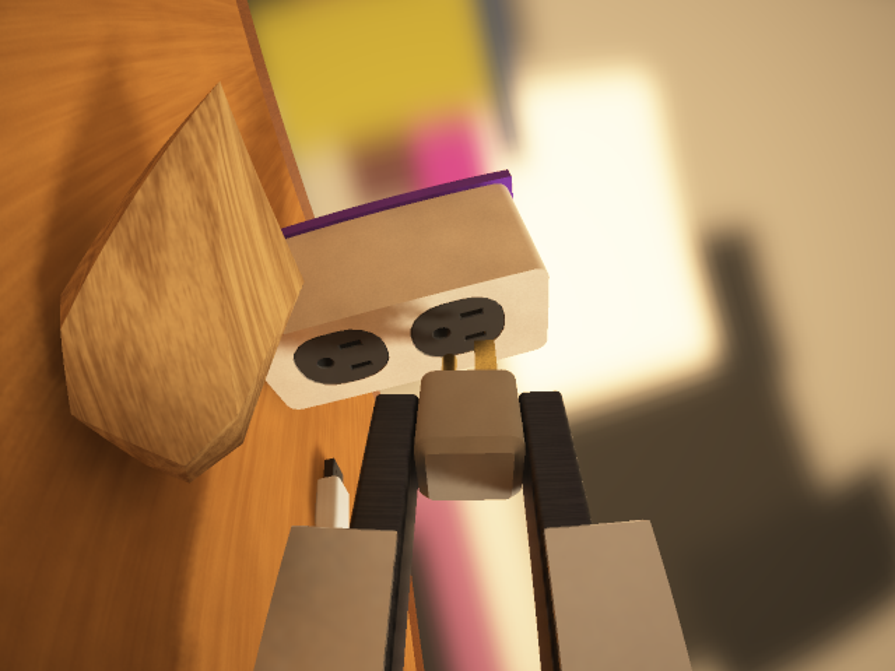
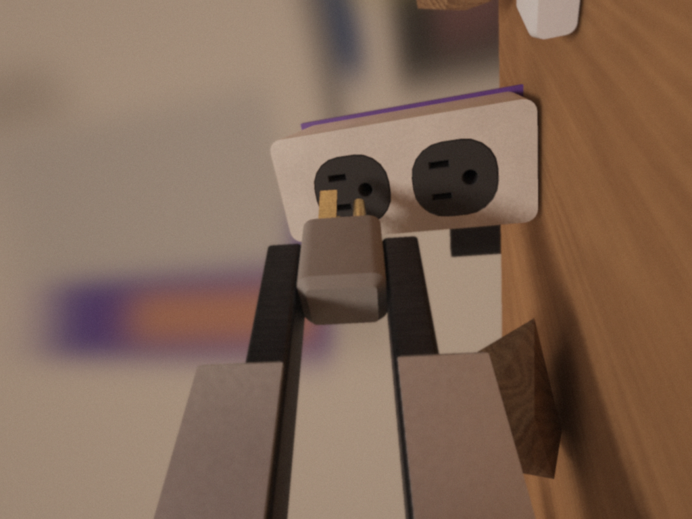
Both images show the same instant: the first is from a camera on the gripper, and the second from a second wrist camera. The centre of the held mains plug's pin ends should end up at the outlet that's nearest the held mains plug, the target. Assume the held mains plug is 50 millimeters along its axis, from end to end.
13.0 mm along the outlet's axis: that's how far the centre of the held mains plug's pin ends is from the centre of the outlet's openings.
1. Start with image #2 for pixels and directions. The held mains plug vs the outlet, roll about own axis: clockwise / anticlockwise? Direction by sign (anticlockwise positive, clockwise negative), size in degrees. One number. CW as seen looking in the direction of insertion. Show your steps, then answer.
Across its tip, its midline runs from [322, 205] to [365, 202]
Matched to the outlet, that would run from [323, 207] to [364, 199]
So it's rolled about 8° clockwise
So: -8
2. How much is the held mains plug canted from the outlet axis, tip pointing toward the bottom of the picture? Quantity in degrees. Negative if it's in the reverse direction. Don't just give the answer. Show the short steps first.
Tip at [343, 203]
30 mm back along its center line: [343, 259]
If it were straight, that would be at [321, 231]
The difference has a component of 28.6 px toward the bottom of the picture
At about 2.79 px/mm, that's 28.6 / 2.79 = 10.3 mm
Its tail end leans asin(10.3 / 30) = 20° that way, so its tip points toward the top of the picture
So: -20
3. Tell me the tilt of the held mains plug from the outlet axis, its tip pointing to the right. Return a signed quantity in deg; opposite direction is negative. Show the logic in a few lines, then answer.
Tip at [343, 203]
30 mm back along its center line: [343, 259]
If it were straight, that would be at [321, 231]
The difference has a component of 20.0 px to the right
At about 2.96 px/mm, that's 20.0 / 2.96 = 6.8 mm
Its tail end leans asin(6.8 / 30) = 13° that way, so its tip points to the left
So: -13
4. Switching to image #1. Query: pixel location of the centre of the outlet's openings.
[458, 329]
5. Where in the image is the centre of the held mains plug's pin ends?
[467, 358]
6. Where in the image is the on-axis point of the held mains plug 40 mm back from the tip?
[469, 448]
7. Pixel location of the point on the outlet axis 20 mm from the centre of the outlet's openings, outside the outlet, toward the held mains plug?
[472, 378]
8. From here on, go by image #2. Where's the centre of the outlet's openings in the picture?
[351, 191]
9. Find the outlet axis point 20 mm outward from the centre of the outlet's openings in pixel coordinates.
[339, 206]
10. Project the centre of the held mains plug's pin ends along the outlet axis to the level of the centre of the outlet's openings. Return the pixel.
[351, 194]
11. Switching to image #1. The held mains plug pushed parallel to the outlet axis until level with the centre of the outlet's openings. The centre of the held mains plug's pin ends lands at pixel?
[459, 326]
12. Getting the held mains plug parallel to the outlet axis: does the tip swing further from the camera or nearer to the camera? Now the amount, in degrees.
Nearer, 23°
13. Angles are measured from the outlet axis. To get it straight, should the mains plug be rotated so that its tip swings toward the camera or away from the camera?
Toward the camera
